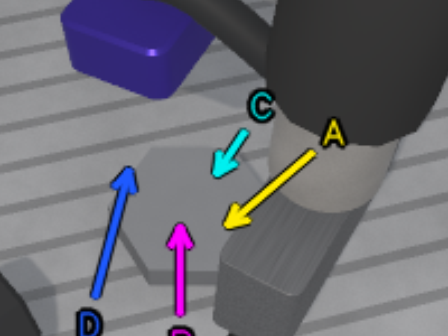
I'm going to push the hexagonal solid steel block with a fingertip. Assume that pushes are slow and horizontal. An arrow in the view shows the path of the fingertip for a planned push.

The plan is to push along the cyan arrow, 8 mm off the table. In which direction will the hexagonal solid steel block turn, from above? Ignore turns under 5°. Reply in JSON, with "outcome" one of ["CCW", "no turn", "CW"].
{"outcome": "no turn"}
